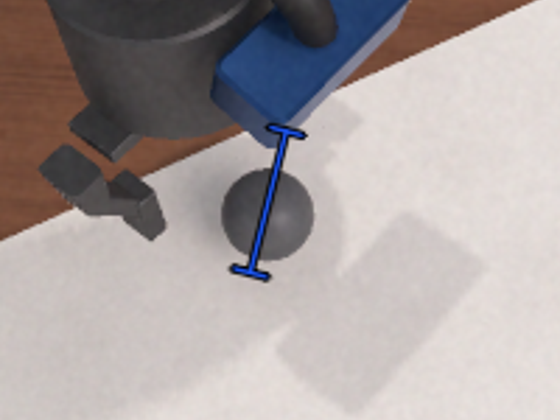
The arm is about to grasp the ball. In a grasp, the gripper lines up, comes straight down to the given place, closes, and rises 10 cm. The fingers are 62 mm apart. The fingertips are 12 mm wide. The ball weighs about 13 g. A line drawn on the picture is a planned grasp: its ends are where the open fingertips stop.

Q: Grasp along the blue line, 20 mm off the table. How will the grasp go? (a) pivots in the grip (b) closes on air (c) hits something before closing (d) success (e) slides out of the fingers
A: d
